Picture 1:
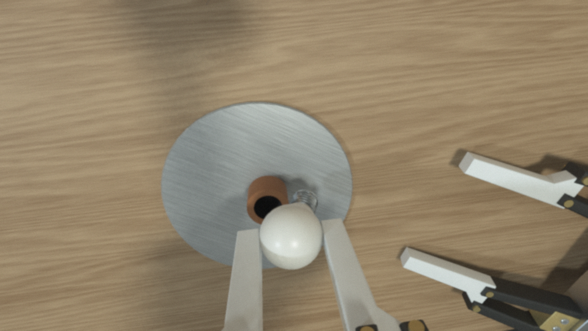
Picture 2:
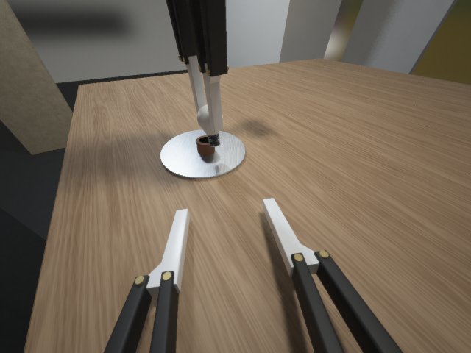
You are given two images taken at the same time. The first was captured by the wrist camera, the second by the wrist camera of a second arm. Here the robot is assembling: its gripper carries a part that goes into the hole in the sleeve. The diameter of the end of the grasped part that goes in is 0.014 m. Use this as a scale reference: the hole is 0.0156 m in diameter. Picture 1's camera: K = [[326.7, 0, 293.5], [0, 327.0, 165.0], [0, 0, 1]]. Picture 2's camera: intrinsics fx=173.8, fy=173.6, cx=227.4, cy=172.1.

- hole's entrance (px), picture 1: [268, 207]
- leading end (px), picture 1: [305, 199]
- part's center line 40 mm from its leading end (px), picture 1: [285, 249]
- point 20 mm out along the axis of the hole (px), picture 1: [268, 230]
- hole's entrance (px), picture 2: [205, 139]
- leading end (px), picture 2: [215, 145]
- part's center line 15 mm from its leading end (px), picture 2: [212, 132]
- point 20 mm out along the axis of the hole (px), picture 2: [204, 125]
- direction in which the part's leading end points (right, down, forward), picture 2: [0.15, 0.90, 0.41]
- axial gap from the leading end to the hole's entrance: 2.2 mm
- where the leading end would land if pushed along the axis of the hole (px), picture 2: [215, 147]
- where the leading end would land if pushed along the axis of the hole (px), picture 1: [305, 197]

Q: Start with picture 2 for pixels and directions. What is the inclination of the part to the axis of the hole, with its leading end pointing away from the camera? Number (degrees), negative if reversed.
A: -18

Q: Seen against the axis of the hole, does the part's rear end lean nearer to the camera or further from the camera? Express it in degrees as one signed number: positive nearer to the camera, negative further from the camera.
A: -18

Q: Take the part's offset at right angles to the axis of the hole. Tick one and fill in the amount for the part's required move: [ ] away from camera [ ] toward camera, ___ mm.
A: Away from camera, 17.6 mm

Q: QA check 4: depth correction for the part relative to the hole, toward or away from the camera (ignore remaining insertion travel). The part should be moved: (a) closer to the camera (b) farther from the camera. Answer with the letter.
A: b

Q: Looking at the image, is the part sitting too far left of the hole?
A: No

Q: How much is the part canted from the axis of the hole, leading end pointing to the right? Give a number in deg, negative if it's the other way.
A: 7

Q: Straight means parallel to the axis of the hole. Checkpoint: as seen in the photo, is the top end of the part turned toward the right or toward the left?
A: left

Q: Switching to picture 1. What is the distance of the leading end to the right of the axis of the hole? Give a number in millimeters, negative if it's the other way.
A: 20.6

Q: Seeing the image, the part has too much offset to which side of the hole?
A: The right
